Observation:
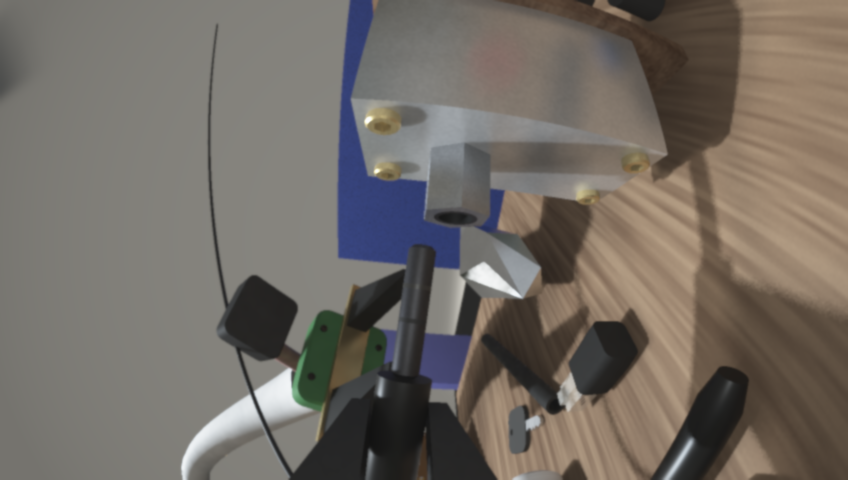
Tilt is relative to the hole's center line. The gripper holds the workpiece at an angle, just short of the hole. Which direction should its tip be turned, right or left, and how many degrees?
Left, 3 degrees
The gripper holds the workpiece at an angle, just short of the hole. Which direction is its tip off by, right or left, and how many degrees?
Right, 3 degrees
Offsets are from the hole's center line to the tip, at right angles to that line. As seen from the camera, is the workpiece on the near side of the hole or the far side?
far
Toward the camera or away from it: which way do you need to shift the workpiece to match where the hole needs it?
Toward
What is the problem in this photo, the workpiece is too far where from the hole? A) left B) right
A
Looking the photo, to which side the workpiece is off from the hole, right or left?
Left
